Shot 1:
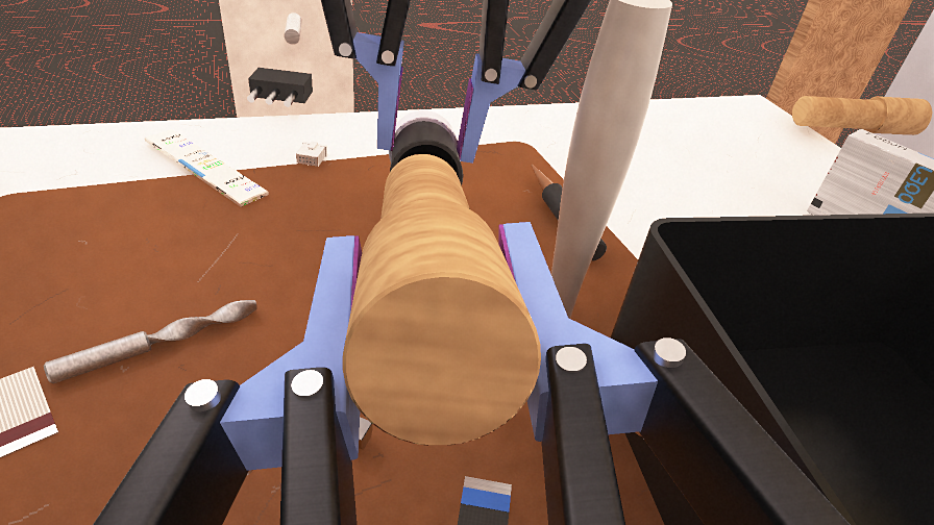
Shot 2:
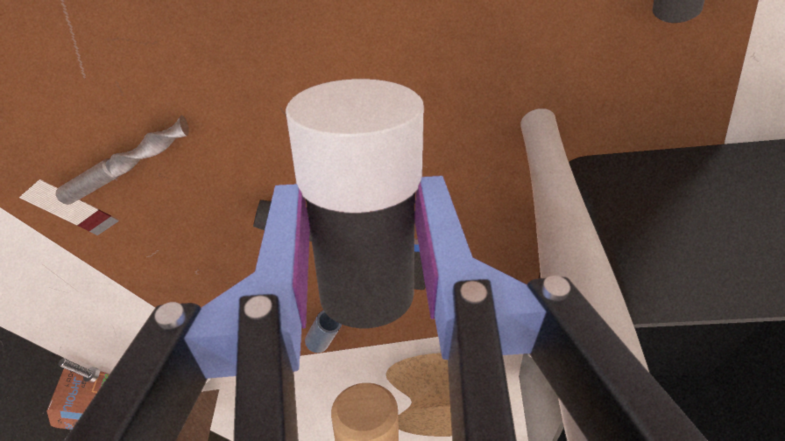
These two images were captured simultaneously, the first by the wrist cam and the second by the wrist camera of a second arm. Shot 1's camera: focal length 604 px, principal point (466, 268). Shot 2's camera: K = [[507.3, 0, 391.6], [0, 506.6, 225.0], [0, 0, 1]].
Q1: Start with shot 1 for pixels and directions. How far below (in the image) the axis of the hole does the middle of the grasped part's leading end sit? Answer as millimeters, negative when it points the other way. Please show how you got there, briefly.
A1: Tip at (422, 190), hole at (426, 176)
Gap along the axis ≈ 43.1 mm
Pushed straight in, it lands at (420, 156)
Its miss has a component of 20.6 px up in the image
Scale that way ≈ 2.77 px/mm
Offset = 20.6 / 2.77 = 7.4 mm
Answer: -7.4
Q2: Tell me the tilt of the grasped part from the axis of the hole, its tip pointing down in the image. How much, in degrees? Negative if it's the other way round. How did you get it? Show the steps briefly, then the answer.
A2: Tip at (422, 190)
50 mm back along its center line: (429, 248)
If it were straight, that would be at (427, 256)
The difference has a component of 7.9 px up in the image
At about 4.4 px/mm, that's 7.9 / 4.4 = 1.8 mm
Its tail end leans asin(1.8 / 50) = 2° that way, so its tip points down in the image
Answer: +2
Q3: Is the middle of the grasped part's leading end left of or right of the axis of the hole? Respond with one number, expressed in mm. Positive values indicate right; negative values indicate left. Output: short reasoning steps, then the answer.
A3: Tip at (422, 190), hole at (426, 176)
Gap along the axis ≈ 43.1 mm
Pushed straight in, it lands at (420, 156)
Its miss has a component of 5.3 px left
Scale that way ≈ 2.82 px/mm
Offset = 5.3 / 2.82 = 1.9 mm
Answer: -1.9
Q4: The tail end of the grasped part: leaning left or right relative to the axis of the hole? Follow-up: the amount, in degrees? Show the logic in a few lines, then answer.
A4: Tip at (422, 190)
50 mm back along its center line: (429, 248)
If it were straight, that would be at (427, 256)
The difference has a component of 2.8 px right
At about 4.75 px/mm, that's 2.8 / 4.75 = 0.6 mm
Its tail end leans asin(0.6 / 50) = 1° that way, so its tip points left
Answer: Right, 1°
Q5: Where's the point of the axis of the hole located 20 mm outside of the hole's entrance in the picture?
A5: (427, 192)
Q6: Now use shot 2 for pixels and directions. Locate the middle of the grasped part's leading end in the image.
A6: (364, 406)
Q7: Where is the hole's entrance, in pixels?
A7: (366, 293)
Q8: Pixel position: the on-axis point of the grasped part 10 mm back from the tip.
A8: (365, 425)
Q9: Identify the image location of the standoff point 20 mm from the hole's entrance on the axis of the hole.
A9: (369, 341)
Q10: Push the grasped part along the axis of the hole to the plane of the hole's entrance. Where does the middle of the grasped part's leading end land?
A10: (356, 312)
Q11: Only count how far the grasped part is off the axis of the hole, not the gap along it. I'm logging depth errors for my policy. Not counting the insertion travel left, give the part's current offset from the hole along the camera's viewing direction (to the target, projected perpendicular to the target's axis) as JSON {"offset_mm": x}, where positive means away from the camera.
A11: {"offset_mm": -6.9}
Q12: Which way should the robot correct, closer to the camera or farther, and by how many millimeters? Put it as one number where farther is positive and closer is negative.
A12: +6.9 mm
